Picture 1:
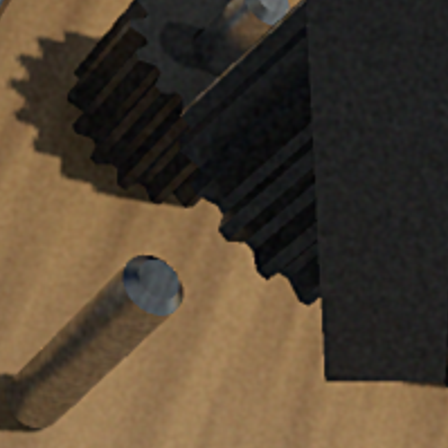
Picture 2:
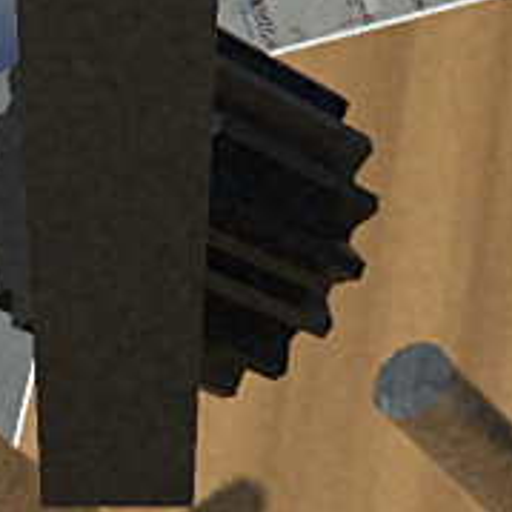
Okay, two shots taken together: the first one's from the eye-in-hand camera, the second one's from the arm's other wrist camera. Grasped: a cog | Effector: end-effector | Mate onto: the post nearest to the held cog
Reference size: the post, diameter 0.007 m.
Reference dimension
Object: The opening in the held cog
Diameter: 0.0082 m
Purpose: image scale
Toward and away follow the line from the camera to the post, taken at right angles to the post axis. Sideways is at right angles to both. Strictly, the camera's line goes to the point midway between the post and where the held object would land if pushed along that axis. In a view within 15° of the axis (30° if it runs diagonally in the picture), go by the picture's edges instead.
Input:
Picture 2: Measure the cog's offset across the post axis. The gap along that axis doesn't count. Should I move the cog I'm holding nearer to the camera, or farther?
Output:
I should move it nearer.

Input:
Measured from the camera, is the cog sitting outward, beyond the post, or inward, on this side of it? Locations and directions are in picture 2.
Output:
Outward

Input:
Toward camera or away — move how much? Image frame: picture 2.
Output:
2.6 mm toward the camera.

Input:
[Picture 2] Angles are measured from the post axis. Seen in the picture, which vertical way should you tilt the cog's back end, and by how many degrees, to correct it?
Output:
Up, 14°

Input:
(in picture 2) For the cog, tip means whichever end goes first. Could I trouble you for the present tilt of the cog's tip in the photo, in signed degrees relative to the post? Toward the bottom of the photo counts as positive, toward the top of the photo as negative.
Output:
-14°

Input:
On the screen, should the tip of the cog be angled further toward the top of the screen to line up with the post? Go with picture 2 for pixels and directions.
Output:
No
